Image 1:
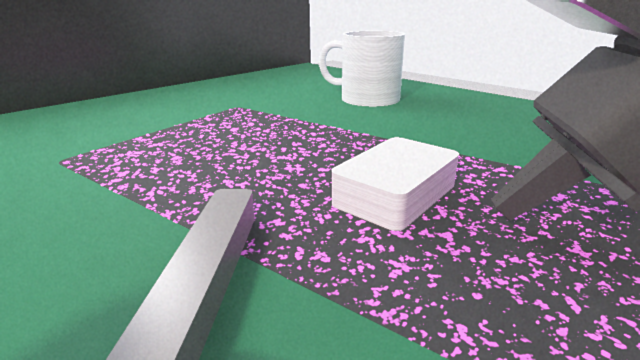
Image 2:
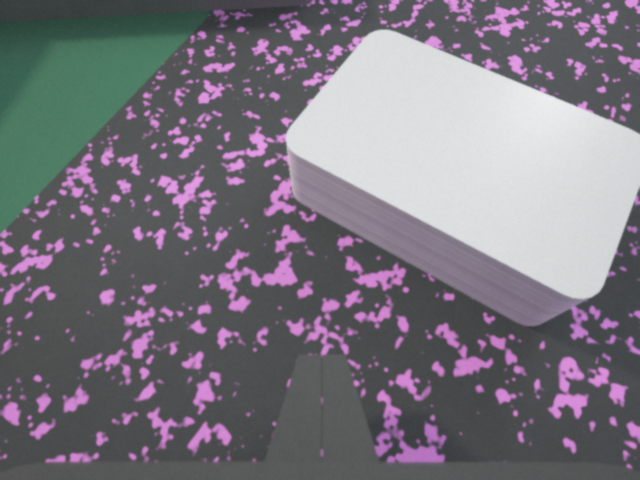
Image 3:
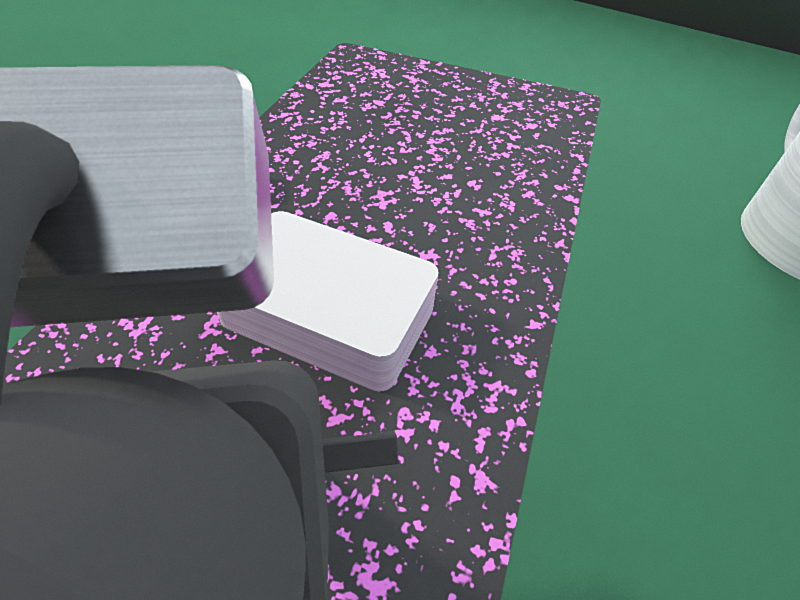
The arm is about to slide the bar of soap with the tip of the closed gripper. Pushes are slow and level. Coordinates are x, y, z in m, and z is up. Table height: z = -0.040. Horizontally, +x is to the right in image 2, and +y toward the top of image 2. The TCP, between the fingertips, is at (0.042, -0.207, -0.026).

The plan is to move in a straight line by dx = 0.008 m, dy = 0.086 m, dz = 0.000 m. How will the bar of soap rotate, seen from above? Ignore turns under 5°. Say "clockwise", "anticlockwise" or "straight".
clockwise

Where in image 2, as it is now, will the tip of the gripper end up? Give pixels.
(344, 115)

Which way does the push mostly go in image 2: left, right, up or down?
up

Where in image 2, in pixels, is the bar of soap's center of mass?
(452, 169)

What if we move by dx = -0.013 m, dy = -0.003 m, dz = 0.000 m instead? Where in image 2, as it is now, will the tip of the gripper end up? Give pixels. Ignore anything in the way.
(270, 389)
